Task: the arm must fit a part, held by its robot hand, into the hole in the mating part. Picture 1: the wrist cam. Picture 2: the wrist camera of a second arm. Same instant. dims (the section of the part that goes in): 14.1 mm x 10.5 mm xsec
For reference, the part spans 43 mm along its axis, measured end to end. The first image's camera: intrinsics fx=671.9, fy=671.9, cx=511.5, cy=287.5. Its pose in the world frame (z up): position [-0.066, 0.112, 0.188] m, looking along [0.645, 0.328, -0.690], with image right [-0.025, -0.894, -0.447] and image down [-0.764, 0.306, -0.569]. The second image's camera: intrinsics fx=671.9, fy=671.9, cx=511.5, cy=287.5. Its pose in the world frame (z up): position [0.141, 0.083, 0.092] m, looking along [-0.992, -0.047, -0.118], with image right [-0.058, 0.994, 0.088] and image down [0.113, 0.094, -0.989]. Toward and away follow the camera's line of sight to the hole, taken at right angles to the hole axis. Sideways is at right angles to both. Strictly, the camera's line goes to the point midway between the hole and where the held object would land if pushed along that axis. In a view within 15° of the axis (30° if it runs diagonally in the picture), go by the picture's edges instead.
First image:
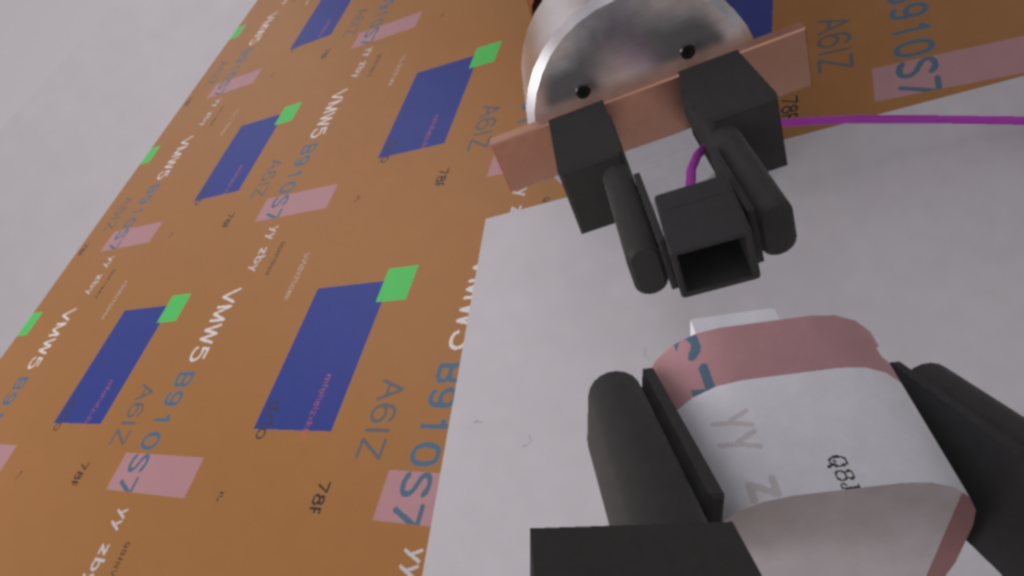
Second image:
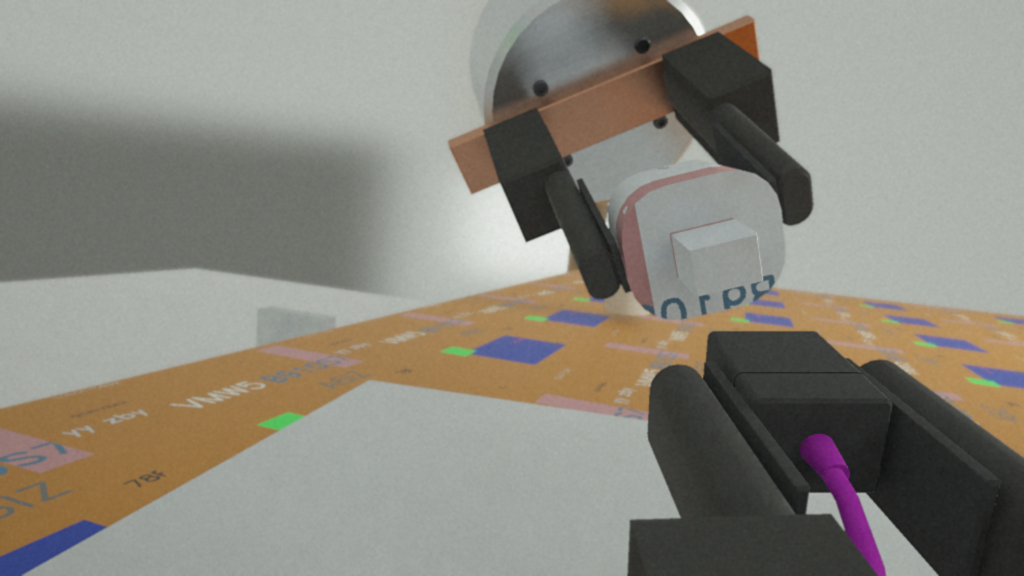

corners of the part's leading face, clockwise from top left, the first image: x=691, y=318, x=770, y=308, x=765, y=350, x=690, y=360
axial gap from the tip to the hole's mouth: 3.04 cm
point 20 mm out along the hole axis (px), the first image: x=737, y=327

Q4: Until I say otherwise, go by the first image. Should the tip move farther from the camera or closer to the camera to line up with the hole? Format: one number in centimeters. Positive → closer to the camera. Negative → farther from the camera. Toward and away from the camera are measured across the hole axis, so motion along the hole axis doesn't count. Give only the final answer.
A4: -0.90

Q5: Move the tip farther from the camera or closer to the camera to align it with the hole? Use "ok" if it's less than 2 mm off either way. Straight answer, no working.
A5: farther
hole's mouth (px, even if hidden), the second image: x=758, y=369
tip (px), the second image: x=726, y=266
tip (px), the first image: x=729, y=335

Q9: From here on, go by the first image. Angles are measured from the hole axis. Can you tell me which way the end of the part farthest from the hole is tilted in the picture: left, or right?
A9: Right
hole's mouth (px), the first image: x=715, y=265
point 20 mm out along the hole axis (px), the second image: x=725, y=325
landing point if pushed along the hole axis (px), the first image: x=697, y=237

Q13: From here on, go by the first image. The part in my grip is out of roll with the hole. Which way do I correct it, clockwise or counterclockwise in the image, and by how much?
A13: Counterclockwise, by 13°.
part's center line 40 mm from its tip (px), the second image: x=674, y=223

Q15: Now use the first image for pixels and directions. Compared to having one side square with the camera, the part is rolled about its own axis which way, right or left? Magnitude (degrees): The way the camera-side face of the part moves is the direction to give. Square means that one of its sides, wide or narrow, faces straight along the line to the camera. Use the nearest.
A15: right, 20°

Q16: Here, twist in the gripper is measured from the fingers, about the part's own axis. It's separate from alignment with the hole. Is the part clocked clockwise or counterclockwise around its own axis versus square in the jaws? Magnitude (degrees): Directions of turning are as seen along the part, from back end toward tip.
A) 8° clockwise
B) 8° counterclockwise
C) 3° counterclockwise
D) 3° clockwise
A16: B
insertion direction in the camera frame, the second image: [-0.03, 0.31, -0.95]
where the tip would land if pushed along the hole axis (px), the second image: x=778, y=319
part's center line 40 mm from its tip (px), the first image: x=820, y=540

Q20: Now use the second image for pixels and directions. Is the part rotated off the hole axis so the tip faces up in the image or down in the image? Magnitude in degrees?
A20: 0°
